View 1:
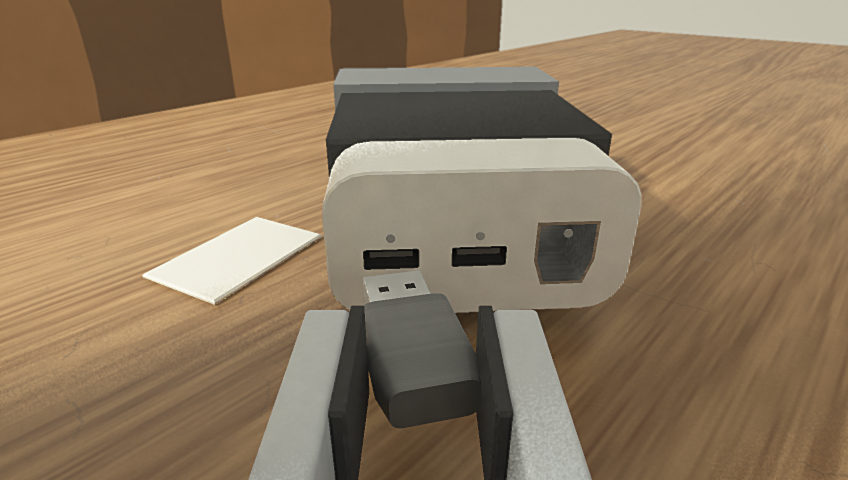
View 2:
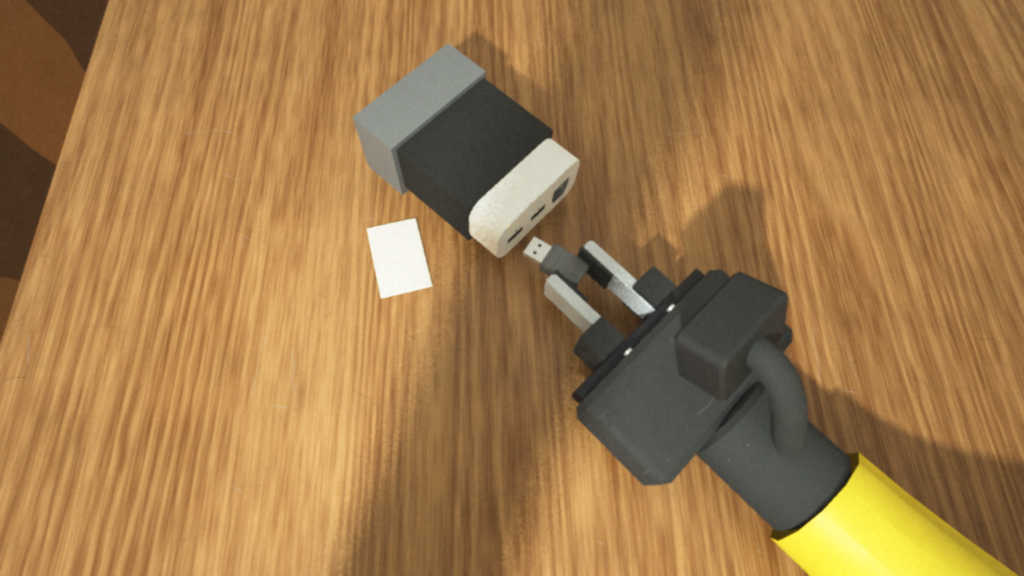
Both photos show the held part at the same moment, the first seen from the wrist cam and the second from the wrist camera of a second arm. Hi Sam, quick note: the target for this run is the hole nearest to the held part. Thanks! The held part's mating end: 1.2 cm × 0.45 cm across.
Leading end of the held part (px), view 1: (392, 282)
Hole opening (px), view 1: (391, 259)
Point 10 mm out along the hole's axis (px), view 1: (392, 282)
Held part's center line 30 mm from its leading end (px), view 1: (427, 380)
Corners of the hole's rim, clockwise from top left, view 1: (362, 250), (419, 248), (419, 268), (363, 269)
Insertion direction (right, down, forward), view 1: [-0.07, -0.46, 0.89]
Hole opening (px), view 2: (515, 235)
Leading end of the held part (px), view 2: (528, 245)
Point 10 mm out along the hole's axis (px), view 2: (528, 245)
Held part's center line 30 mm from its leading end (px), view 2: (574, 272)
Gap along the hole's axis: 9.9 mm
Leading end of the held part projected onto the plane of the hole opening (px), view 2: (515, 235)
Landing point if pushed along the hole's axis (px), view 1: (391, 258)
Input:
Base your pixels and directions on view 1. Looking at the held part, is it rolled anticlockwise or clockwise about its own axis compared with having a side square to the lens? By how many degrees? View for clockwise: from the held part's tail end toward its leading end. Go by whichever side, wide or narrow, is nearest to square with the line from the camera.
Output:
Clockwise, 15 degrees
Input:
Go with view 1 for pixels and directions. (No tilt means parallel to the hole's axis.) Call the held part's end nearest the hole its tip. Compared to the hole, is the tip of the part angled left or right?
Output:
Left.
